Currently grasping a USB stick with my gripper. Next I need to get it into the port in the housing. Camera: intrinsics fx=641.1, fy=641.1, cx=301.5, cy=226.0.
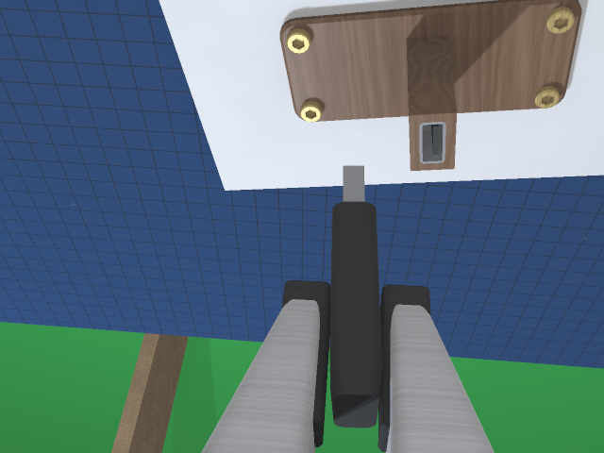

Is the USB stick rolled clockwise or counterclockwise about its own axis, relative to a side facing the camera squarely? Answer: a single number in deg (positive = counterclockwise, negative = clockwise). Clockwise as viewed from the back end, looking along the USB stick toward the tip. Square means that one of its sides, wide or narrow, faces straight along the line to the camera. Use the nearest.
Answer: -1.4

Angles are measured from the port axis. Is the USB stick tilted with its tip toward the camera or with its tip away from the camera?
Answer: It's tilted 3.1° with its tip toward the camera.

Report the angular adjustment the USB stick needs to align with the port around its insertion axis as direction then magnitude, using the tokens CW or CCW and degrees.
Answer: CCW 6.1

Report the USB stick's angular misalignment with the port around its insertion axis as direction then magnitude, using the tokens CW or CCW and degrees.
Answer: CW 6.1

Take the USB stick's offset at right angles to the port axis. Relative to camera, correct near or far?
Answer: Far

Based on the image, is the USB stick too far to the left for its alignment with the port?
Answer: Yes

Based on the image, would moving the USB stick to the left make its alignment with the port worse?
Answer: Yes

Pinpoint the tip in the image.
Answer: [353, 183]

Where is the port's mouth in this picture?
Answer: [432, 143]

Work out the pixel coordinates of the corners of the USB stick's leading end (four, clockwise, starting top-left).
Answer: [343, 164], [364, 164], [362, 200], [342, 200]

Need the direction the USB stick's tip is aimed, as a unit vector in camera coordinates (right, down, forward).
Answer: [0.04, -0.80, 0.60]

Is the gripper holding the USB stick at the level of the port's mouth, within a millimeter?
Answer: no

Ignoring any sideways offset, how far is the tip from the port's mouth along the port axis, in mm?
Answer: 23 mm

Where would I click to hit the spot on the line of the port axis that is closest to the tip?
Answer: [436, 211]
